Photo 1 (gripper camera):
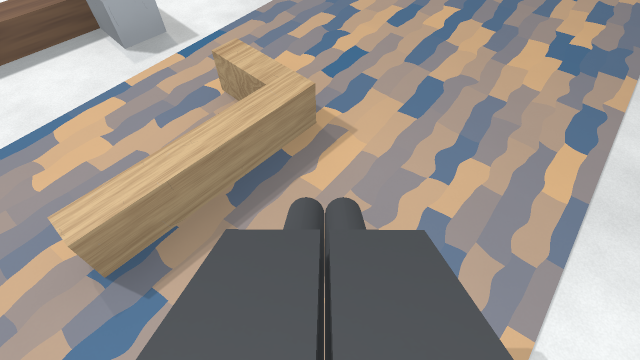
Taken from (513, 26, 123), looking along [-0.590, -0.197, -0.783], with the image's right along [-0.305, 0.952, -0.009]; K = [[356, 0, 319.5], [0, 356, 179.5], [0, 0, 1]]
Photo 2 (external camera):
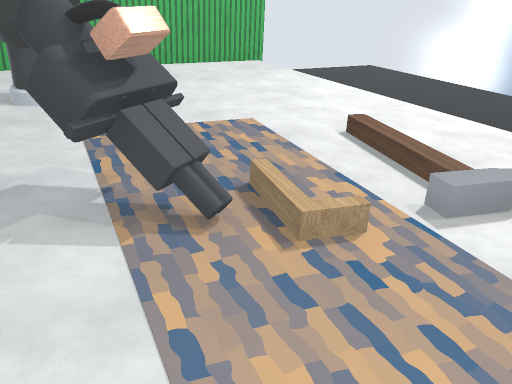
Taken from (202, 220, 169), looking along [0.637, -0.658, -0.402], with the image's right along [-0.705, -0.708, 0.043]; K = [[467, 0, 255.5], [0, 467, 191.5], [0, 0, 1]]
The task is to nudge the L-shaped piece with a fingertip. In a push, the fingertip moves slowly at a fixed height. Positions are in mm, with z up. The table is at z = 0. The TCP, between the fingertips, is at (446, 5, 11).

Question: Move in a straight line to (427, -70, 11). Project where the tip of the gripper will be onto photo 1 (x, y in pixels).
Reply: (175, 142)

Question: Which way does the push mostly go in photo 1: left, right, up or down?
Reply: left

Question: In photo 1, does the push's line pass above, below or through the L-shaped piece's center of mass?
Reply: Below it

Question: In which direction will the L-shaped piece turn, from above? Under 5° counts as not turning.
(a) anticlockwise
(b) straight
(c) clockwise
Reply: c
